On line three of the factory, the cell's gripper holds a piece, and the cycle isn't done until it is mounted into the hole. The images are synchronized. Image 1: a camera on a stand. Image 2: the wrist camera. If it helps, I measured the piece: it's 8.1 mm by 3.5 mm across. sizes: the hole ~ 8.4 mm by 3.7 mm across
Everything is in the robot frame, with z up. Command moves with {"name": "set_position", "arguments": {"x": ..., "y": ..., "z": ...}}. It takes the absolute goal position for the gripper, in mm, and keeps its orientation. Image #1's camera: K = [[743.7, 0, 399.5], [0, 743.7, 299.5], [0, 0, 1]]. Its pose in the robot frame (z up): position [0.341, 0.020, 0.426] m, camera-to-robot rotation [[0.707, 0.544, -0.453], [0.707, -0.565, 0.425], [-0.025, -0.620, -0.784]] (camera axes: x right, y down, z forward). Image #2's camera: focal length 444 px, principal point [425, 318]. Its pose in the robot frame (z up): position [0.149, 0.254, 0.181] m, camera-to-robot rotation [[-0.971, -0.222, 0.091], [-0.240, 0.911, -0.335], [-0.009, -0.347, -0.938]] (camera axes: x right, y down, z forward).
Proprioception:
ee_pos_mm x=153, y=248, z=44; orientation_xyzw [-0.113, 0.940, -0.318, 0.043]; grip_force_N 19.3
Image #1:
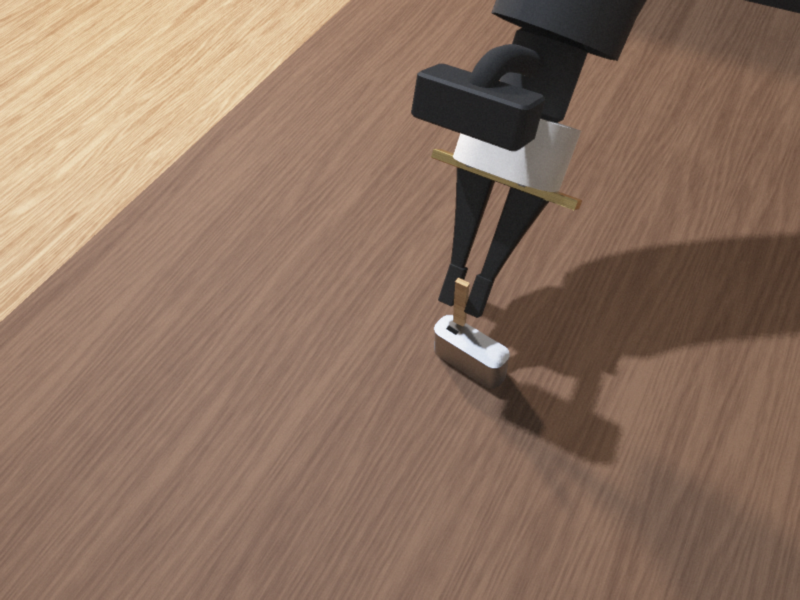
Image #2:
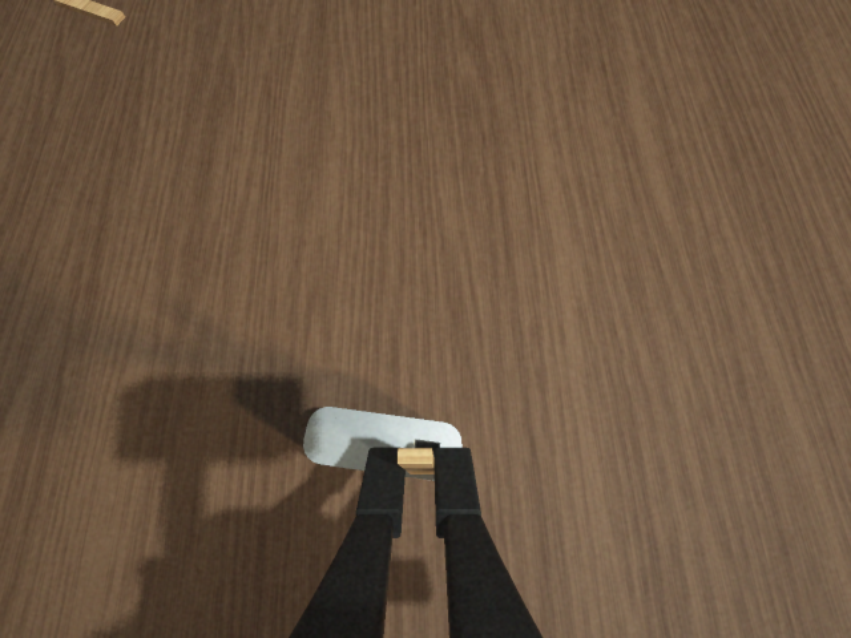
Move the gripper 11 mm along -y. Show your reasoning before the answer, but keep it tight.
Now at x=153, y=248, z=44
Move by x=0, y=-11, z=0
x: 153 + 0 = 153
y: 248 - 11 = 237
z: 44 + 0 = 44
Answer: {"name": "set_position", "arguments": {"x": 153, "y": 237, "z": 44}}
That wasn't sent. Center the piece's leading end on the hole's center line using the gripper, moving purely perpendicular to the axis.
{"name": "set_position", "arguments": {"x": 153, "y": 241, "z": 44}}
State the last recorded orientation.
[-0.113, 0.940, -0.318, 0.043]
